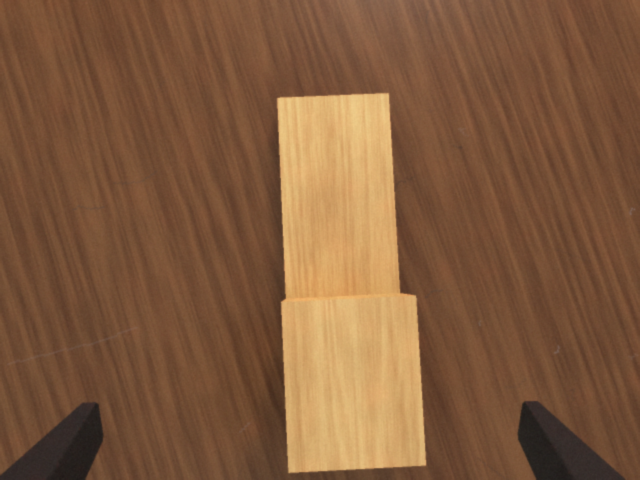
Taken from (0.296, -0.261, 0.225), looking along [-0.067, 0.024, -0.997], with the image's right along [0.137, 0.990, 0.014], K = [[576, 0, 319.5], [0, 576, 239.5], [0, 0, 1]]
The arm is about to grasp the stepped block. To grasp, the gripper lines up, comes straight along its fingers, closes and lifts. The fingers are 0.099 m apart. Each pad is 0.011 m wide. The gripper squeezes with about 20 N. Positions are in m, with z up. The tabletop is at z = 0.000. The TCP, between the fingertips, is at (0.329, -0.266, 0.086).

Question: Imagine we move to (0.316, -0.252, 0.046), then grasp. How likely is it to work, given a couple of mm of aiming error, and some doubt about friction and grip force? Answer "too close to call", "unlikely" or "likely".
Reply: too close to call

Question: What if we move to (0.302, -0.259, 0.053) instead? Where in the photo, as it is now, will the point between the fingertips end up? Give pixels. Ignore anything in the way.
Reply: (321, 300)

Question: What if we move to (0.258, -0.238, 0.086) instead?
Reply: (384, 111)

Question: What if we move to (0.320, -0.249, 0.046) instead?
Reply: (362, 350)

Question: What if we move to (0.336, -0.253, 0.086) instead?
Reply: (367, 443)

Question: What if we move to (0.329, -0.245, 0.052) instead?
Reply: (381, 381)

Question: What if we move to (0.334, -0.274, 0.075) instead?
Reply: (284, 436)
